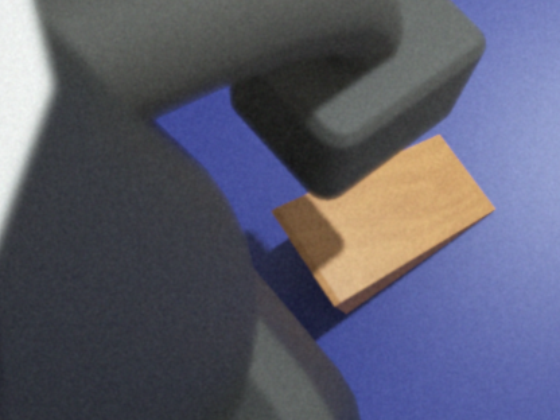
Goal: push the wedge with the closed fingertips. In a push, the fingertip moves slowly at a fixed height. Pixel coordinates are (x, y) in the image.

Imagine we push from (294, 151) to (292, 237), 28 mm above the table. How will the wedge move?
It slides, and turns counterclockwise by about 35° (seen from above).

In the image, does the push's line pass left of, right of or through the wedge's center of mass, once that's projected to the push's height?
Left of it

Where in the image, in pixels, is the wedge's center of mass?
(371, 230)

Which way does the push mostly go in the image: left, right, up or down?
down
